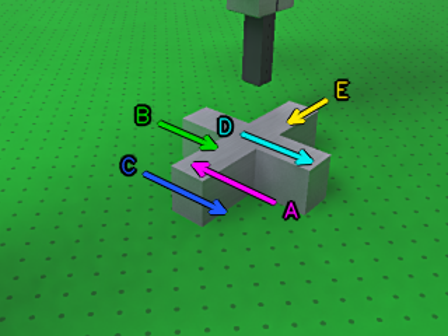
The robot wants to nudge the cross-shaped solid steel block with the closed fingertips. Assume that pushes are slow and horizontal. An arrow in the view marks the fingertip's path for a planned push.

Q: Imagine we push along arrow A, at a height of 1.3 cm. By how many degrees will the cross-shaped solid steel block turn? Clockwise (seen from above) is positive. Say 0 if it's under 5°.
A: 34
